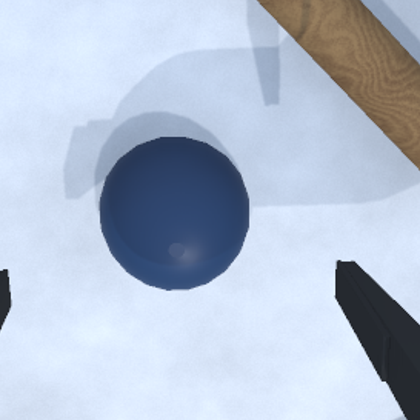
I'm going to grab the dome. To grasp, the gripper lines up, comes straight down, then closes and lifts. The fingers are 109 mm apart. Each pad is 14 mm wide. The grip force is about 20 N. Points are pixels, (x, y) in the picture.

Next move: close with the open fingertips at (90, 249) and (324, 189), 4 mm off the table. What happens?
It's held firmly, and lifts cleanly.
